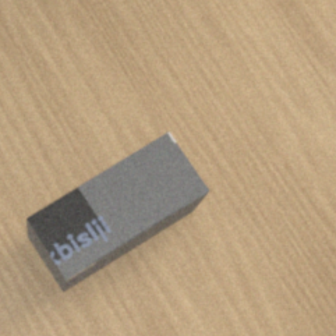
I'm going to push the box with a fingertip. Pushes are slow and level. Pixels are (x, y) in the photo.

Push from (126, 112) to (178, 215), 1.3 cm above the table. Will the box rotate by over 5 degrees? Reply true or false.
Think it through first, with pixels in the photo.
In the photo, it goes mostly down.
The center of mass is at (114, 214).
The push's line passes right of the center of mass.
Pushing down, right of the center of mass, turns it clockwise.
Answer: true
